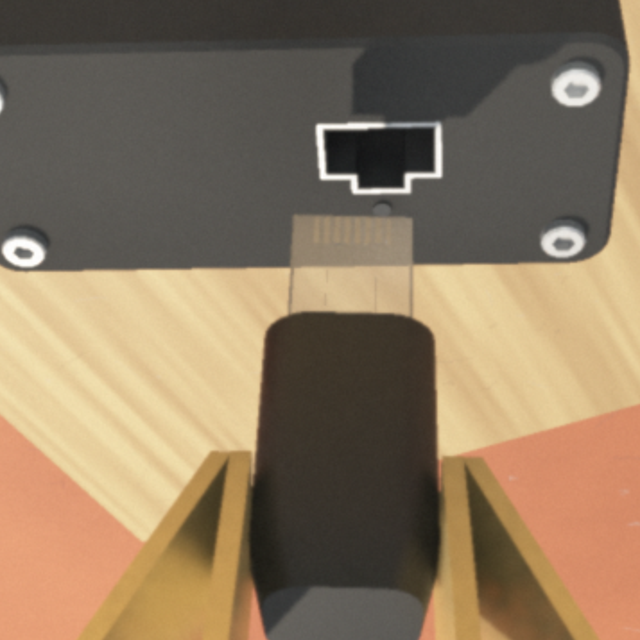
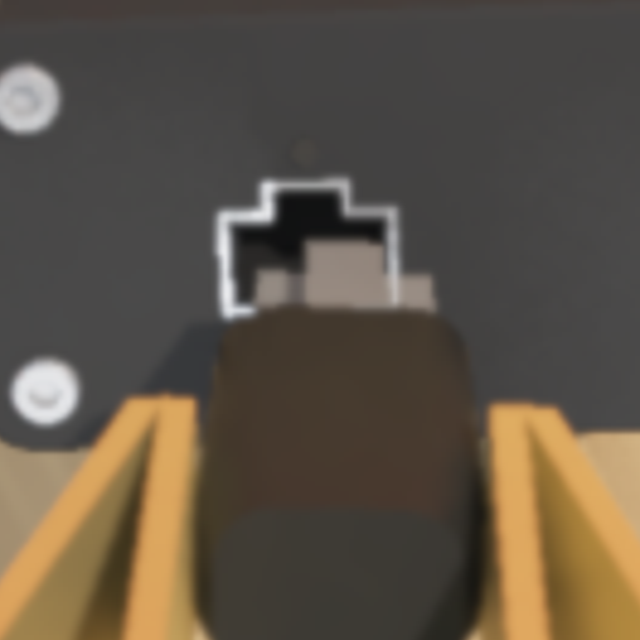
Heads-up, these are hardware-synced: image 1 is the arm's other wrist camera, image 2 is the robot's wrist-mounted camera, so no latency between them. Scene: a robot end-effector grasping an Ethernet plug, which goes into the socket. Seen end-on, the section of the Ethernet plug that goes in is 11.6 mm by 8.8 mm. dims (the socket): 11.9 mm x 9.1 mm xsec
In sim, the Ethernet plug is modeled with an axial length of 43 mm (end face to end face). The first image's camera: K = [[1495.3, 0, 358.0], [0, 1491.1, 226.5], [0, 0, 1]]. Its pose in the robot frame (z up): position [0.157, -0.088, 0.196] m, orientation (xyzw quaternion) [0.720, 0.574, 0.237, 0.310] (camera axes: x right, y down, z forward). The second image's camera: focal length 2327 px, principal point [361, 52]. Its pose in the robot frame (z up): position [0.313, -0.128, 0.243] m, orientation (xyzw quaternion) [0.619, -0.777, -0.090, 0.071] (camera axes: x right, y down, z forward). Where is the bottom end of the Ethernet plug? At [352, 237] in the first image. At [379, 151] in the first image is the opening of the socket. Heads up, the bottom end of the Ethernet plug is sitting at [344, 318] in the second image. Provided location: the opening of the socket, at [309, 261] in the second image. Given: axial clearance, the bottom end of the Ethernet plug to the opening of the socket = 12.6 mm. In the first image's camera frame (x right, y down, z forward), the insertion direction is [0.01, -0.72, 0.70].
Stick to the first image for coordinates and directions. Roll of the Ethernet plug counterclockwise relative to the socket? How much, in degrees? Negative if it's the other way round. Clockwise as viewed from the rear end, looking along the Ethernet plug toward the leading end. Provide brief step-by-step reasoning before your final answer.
Across its leading end, its midline runs from [294, 236] to [410, 239]
Matched to the socket, that would run from [294, 238] to [410, 236]
So it's rolled about 3° clockwise
Answer: -3
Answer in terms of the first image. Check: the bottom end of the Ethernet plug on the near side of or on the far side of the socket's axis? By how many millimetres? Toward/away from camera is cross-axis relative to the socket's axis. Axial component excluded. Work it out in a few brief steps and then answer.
The first image: leading end at [352, 237], socket at [379, 151]
The second image: leading end at [344, 318], socket at [309, 261]
Let g be the gap along the axis, d the offset away from the first image's camera, and s the offset to the right in the first image
s ≈ -2.7 mm
In the first image it looks 8.6 mm out along the axis: 0.68 g + 0.73 d + 0.01 s = 8.6
In the second image it looks 3.8 mm out along the axis: 0.32 g - 0.95 d + 0.06 s = 3.8
Solving: g = 12.6 mm, d = 0.1 mm
Answer: 0.1 mm to the far side
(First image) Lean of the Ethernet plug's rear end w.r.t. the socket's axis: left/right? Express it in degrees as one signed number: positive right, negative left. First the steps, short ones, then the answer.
Leading end at [352, 237]
30 mm back along its center line: [345, 490]
If it were straight, that would be at [346, 490]
The difference has a component of 0.4 px left
At about 11.68 px/mm, that's 0.4 / 11.68 = 0.0 mm
Its rear end leans asin(0.0 / 30) = 0° that way
Answer: 0
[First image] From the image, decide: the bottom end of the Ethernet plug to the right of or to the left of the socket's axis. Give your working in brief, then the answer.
Leading end at [352, 237], socket at [379, 151]
Gap along the axis ≈ 12.6 mm
Pushed straight in, it lands at [354, 151]
Its miss has a component of 25.2 px left
Scale that way ≈ 9.49 px/mm
Offset = 25.2 / 9.49 = 2.7 mm
Answer: left
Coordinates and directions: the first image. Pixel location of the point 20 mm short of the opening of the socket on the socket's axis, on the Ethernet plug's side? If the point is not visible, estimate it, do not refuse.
[378, 292]
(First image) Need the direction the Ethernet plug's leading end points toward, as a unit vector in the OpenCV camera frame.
[0.02, -0.72, 0.70]
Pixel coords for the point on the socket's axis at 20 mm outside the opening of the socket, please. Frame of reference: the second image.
[302, 357]
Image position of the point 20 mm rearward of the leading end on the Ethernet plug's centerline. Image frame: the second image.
[341, 431]
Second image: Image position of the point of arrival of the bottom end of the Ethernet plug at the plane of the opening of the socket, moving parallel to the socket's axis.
[345, 260]
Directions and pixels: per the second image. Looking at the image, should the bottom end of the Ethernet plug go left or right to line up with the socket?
left
